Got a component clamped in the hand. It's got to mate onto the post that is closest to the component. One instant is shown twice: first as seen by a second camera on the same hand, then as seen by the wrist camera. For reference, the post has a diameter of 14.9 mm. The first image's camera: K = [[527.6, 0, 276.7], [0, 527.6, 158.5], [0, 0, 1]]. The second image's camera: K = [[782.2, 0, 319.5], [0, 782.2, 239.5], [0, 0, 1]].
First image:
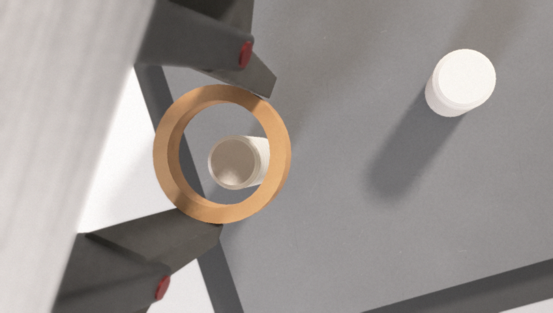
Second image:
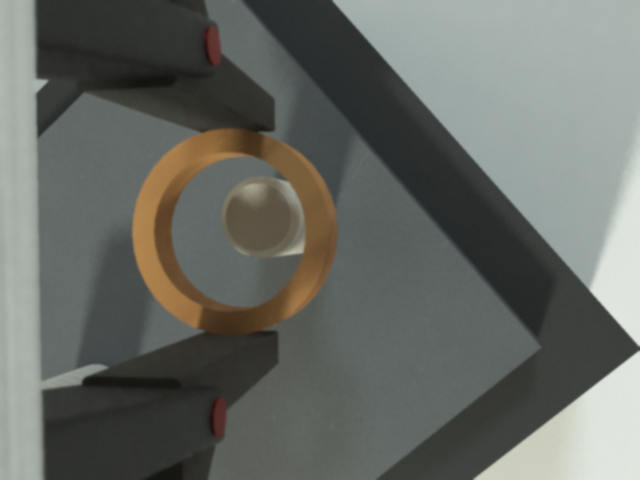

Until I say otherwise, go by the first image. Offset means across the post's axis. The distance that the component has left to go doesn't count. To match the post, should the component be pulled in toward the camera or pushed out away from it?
Pushed out

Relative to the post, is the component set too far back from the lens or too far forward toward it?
Too far forward toward the lens, 1 mm.

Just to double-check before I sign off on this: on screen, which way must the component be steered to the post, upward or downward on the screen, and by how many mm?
Downward, 2 mm
